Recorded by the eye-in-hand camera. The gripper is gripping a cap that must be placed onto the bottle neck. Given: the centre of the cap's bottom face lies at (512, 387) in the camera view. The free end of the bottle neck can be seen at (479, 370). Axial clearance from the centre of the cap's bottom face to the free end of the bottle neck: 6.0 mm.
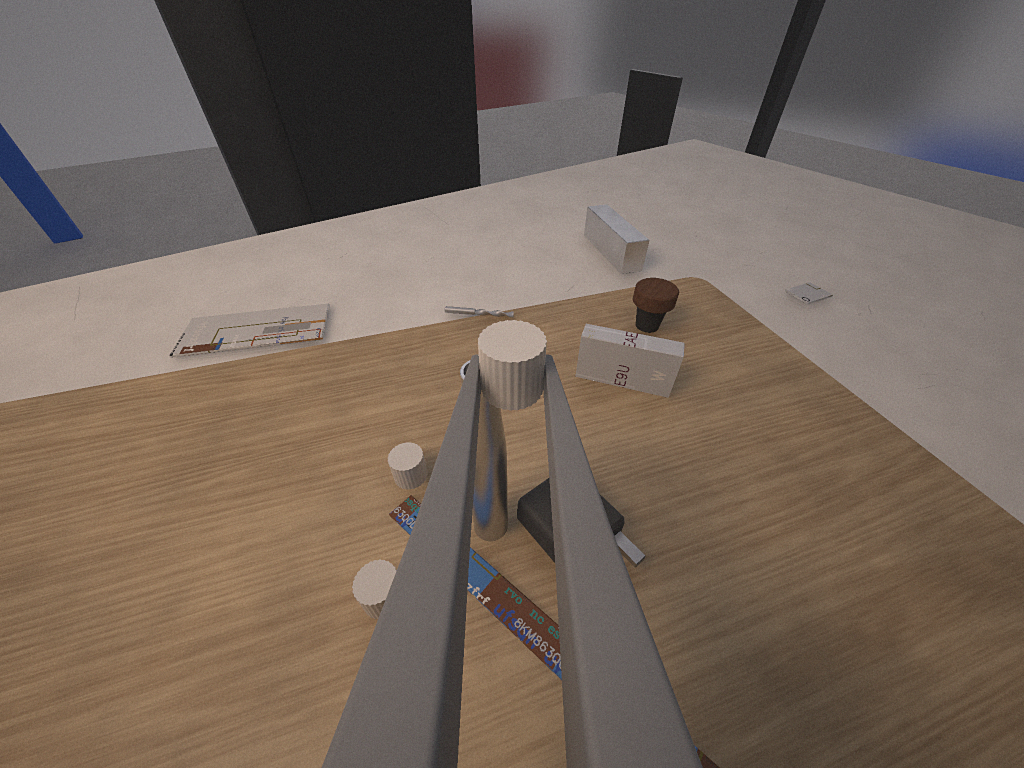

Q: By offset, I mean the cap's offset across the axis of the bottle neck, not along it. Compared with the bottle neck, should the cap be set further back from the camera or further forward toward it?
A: Further back

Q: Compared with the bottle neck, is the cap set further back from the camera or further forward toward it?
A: Further forward

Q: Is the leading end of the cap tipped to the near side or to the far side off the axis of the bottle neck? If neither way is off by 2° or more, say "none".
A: none
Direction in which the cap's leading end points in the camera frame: [0.00, 0.72, 0.69]
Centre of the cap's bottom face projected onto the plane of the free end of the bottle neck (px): (512, 401)
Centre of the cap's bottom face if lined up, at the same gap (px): (478, 357)
